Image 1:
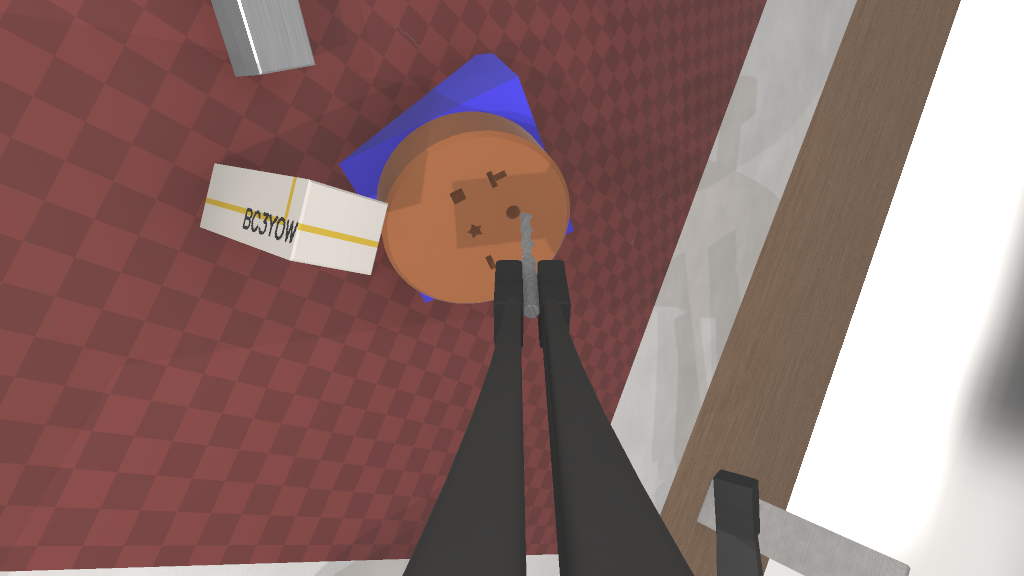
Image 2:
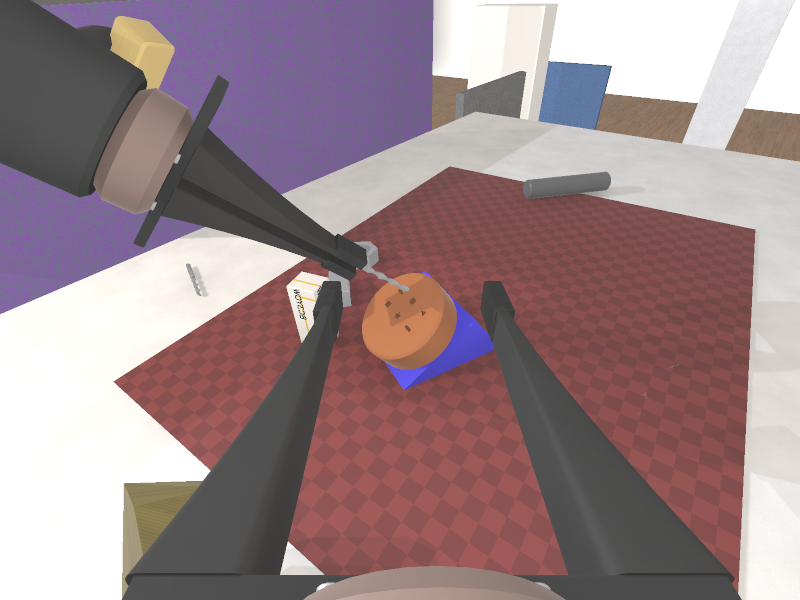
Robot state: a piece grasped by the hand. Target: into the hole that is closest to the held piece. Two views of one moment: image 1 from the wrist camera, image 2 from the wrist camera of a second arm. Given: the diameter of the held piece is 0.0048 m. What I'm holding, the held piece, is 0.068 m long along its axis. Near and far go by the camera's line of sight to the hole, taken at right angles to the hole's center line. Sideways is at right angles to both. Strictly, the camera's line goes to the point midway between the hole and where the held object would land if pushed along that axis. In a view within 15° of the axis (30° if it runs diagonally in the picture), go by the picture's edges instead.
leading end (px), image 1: (526, 215)
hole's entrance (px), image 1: (513, 212)
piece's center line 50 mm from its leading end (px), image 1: (529, 280)
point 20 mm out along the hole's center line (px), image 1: (527, 235)
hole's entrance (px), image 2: (412, 301)
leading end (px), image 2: (407, 290)
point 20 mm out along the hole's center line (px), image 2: (399, 288)
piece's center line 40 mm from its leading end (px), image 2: (367, 269)
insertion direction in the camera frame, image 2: [0.53, 0.47, 0.71]
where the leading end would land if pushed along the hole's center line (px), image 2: (414, 296)
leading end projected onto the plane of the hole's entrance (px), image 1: (518, 203)

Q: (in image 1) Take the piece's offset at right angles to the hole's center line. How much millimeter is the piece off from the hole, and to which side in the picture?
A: 4 mm to the right

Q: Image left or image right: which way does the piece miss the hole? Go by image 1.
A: Image right

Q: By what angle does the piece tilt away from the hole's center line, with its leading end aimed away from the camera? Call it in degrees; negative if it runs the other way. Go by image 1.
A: 11

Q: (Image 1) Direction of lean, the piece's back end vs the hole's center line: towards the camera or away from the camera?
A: towards

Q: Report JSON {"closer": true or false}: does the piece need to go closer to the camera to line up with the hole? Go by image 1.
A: {"closer": false}

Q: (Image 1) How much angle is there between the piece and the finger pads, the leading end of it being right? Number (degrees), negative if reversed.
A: 0

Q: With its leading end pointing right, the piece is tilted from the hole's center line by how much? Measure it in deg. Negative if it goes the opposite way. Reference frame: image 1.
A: 12

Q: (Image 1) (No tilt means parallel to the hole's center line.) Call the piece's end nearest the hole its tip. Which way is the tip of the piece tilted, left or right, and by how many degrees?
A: Right, 12 degrees

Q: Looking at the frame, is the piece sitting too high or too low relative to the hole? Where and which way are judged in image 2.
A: Too high

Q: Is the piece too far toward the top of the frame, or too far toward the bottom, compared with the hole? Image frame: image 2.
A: Too far toward the top
